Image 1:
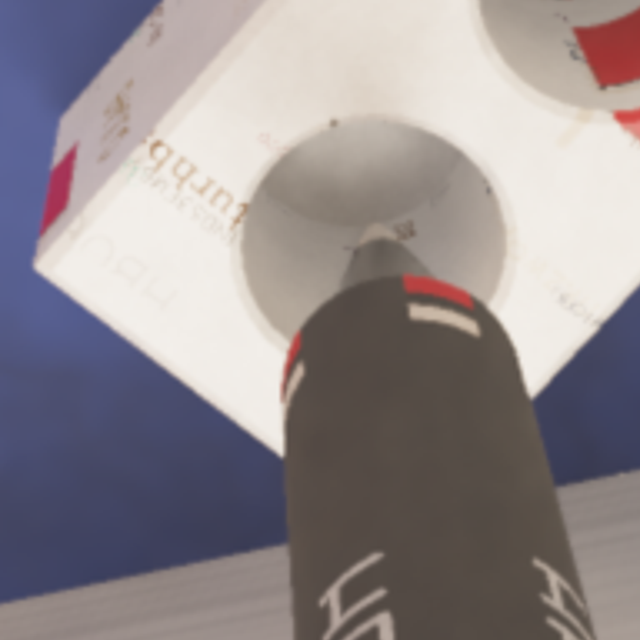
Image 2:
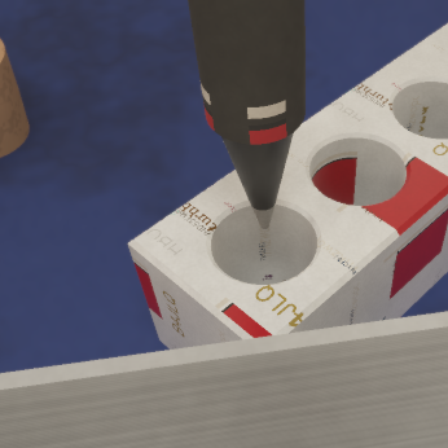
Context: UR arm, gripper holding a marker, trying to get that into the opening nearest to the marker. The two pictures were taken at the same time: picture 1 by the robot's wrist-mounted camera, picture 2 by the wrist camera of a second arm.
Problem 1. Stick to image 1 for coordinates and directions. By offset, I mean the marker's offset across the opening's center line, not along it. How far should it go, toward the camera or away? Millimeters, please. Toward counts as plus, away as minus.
-2 mm
